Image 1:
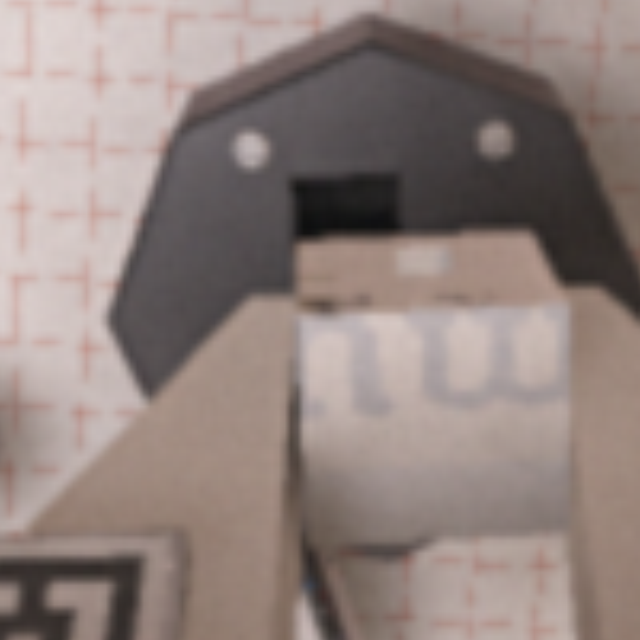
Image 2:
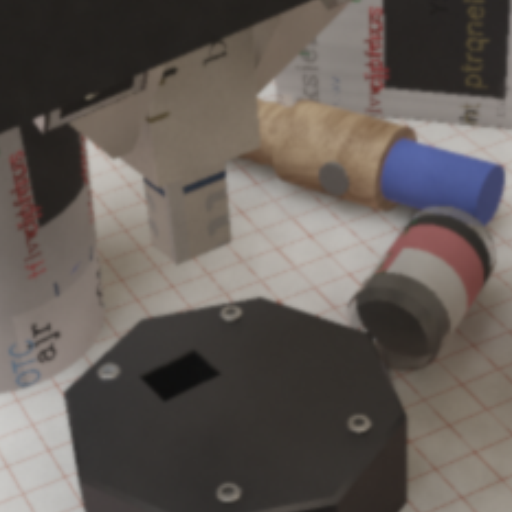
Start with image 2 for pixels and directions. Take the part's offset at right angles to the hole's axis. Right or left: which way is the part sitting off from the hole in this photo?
right
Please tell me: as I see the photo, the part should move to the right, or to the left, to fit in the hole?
To the left
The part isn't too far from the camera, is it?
Yes, it is.
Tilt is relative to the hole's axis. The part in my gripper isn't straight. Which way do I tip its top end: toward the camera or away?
Toward the camera.
